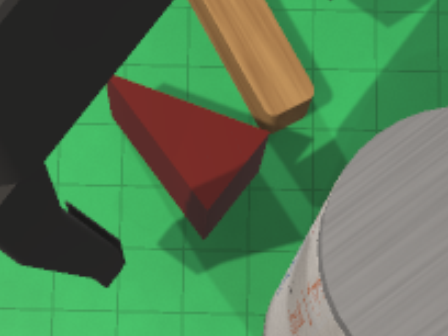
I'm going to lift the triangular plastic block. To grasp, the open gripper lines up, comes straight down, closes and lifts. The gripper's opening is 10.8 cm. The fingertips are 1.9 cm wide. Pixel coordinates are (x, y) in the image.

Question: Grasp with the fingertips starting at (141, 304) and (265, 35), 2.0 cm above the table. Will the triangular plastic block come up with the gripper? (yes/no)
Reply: yes
